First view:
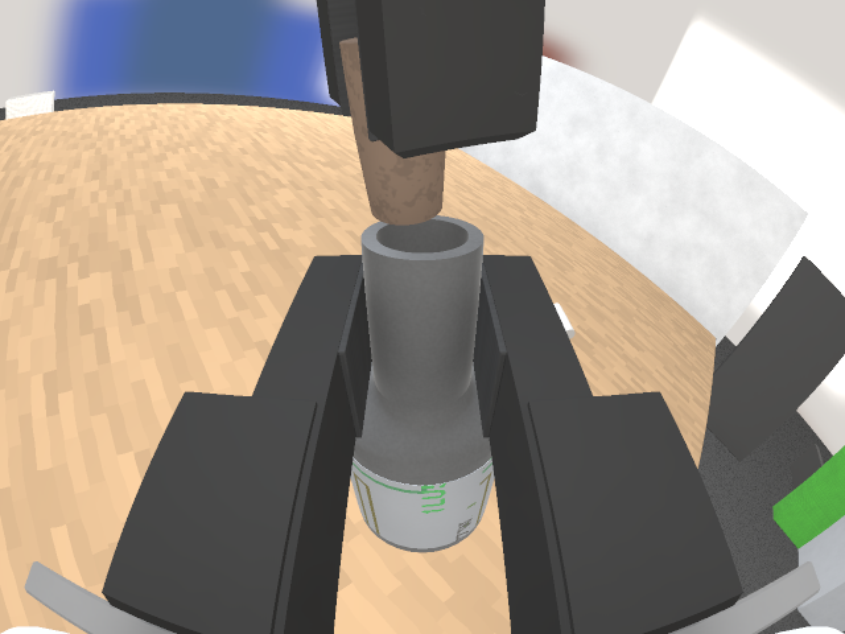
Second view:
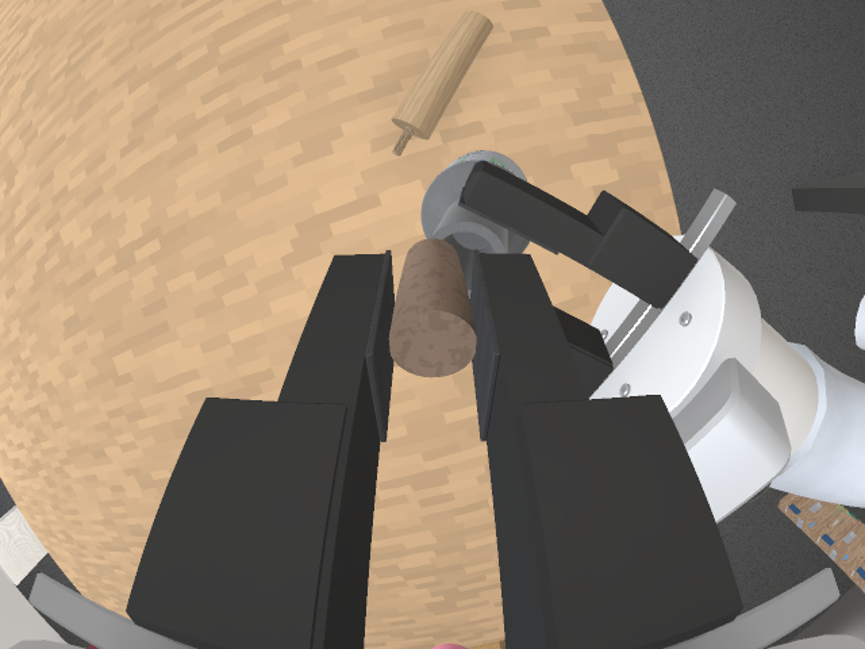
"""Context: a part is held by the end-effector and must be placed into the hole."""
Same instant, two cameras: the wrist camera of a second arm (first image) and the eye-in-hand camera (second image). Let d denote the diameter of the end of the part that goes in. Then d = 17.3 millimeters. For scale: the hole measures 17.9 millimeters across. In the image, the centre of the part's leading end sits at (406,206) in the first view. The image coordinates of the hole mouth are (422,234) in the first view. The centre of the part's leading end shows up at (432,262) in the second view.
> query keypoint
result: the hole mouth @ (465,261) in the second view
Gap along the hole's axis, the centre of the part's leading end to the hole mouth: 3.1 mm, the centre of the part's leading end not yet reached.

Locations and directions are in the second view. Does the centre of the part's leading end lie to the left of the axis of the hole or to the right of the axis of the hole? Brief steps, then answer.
Tip at (432,262), hole at (465,261)
Gap along the axis ≈ 3.1 mm
Pushed straight in, it lands at (434,258)
Its miss has a component of 30.1 px to the left
Scale that way ≈ 3.53 px/mm
Offset = 30.1 / 3.53 = 8.5 mm
Answer: Left
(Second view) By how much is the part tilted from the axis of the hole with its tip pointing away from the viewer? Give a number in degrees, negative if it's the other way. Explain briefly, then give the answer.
Tip at (432,262)
30 mm back along its center line: (432,331)
If it were straight, that would be at (406,315)
The difference has a component of 7.4 px away from the viewer
At about 3.95 px/mm, that's 7.4 / 3.95 = 1.9 mm
Its rear end leans asin(1.9 / 30) = 4° that way, so its tip points toward the viewer
Answer: -4
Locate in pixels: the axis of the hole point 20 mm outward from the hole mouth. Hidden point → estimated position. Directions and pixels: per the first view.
(422,130)
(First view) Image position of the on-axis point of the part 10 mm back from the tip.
(403,162)
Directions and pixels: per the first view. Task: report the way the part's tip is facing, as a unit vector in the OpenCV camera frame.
[0.04, 0.69, 0.73]
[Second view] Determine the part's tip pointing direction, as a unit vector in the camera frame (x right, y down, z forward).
[0.00, -0.62, 0.78]
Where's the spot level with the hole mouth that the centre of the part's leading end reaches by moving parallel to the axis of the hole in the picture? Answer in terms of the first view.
(406,219)
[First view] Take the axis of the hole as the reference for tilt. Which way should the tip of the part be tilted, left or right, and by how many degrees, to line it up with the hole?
Left, 3 degrees
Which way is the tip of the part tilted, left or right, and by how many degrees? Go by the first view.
Right, 3 degrees
